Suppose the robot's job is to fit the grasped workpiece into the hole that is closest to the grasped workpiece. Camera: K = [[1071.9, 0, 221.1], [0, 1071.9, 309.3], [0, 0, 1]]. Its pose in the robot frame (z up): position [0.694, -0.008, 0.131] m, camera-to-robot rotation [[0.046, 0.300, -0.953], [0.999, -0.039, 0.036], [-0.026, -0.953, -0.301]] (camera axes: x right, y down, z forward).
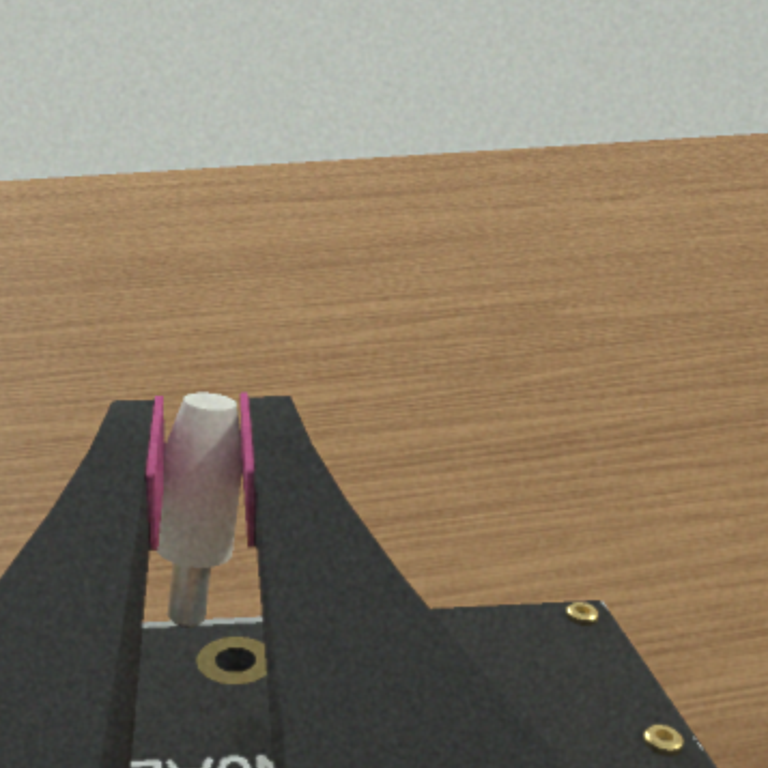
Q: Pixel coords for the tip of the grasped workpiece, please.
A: x=185, y=620
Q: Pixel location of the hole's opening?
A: x=235, y=659
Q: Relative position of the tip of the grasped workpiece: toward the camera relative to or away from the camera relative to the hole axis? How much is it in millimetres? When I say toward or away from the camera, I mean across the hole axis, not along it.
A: 0 mm
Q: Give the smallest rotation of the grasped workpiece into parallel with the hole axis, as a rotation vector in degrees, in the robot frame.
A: [8, 4, 0]
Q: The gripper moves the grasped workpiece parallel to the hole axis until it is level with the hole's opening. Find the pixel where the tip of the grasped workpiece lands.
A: x=187, y=662
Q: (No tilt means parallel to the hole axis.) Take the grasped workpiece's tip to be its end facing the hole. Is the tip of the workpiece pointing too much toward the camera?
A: Yes
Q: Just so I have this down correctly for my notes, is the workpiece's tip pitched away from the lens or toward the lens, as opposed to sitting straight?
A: Toward
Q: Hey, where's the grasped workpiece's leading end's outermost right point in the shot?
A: x=199, y=621
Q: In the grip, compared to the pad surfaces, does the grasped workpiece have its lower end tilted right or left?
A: left
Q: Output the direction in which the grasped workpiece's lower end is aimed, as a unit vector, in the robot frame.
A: [0.07, -0.14, -0.99]
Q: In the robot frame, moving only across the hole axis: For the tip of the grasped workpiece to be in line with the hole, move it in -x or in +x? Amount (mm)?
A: 0 mm
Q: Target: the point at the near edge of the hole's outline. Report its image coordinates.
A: x=236, y=673
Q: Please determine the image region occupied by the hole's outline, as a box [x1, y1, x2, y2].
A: [214, 647, 256, 673]
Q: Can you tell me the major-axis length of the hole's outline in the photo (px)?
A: 42 px
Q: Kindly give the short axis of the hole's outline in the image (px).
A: 25 px
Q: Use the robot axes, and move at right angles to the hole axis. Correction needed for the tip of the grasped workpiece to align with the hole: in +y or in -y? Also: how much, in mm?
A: +y, 7 mm
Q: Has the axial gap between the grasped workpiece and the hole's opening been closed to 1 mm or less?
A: no
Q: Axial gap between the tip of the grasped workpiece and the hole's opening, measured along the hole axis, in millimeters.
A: 7 mm
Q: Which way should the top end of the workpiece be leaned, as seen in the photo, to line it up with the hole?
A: Left
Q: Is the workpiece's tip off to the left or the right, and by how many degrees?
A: The left, 8°
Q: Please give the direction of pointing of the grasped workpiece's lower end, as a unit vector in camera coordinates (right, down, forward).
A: [-0.11, 0.97, 0.23]
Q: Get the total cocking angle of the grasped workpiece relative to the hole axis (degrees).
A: 9°
